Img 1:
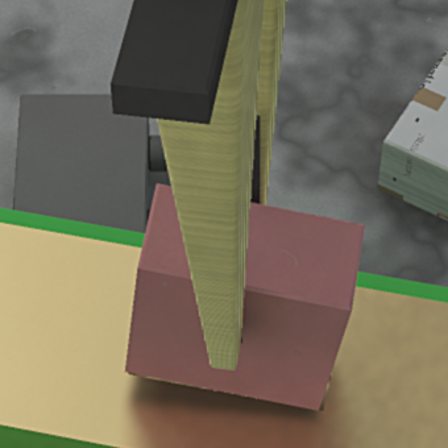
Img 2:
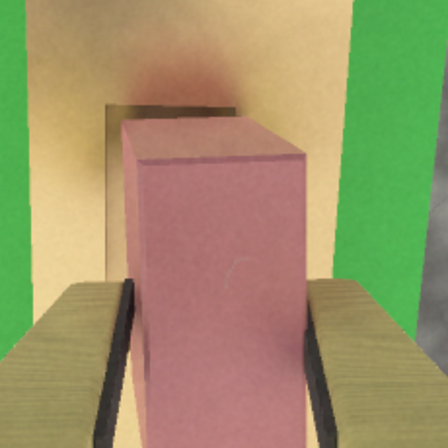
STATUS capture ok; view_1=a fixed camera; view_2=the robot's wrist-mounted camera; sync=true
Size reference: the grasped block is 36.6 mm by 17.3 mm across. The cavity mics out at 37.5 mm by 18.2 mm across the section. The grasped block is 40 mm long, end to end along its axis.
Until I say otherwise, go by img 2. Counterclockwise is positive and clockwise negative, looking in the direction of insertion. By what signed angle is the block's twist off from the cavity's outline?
+2°
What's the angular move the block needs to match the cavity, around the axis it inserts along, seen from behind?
2 degrees clockwise
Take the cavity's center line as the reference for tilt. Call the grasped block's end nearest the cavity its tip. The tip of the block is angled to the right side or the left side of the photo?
It is angled to the left side.
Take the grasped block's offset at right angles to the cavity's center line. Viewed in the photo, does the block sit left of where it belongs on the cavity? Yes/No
No
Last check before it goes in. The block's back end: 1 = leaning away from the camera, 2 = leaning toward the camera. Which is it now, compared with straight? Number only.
2
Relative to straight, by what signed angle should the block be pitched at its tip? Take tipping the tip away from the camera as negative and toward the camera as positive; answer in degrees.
+6°
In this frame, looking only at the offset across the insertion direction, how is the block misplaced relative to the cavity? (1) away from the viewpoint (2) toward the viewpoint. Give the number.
1
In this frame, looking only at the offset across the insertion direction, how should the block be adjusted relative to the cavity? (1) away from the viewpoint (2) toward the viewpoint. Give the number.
2
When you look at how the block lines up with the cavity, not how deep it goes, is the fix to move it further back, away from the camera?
No
